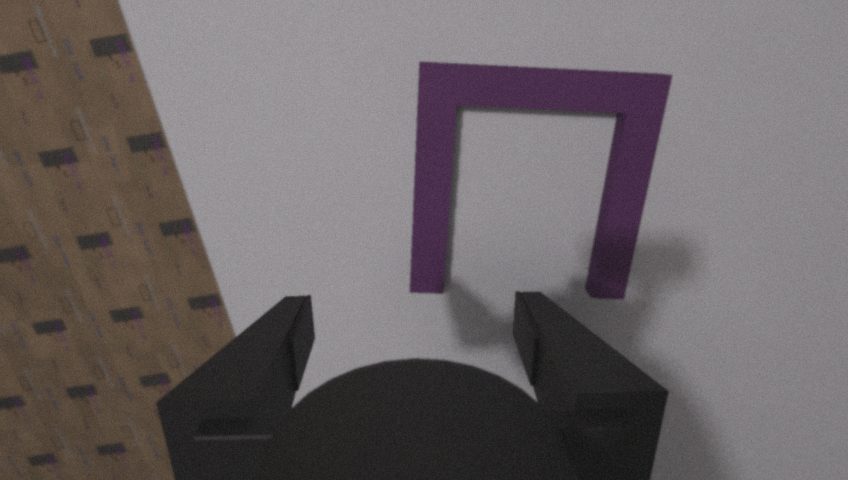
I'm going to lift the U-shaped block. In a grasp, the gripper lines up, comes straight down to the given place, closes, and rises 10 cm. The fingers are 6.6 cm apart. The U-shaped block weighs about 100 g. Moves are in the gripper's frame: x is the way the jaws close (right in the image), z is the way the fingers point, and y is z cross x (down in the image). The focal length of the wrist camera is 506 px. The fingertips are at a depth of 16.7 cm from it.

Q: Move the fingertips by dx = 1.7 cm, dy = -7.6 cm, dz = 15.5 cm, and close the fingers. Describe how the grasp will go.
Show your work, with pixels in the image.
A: Open fingertips: [380, 55] and [498, 54]
Their height above the table: 0.6 cm
Way in: a finger hits the U-shaped block at [500, 70].
Answer: A finger hits the U-shaped block on the way in.

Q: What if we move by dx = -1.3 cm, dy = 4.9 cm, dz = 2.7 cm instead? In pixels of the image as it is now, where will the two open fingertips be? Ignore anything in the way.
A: [304, 387] and [463, 383]

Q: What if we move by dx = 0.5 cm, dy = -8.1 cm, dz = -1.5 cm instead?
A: [293, 54] and [565, 52]
